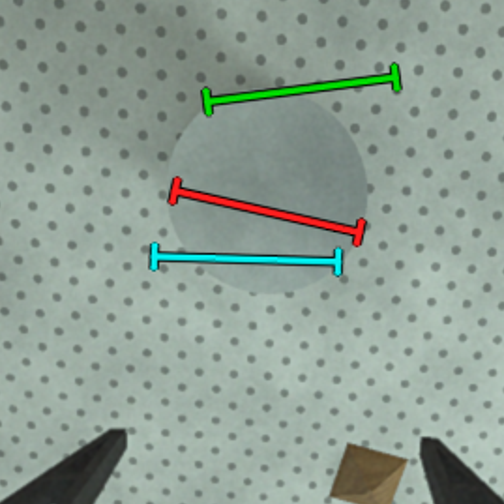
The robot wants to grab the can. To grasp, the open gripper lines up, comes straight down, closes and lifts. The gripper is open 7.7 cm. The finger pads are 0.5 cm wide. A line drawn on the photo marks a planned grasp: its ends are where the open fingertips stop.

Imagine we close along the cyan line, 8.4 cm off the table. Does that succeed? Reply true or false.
false
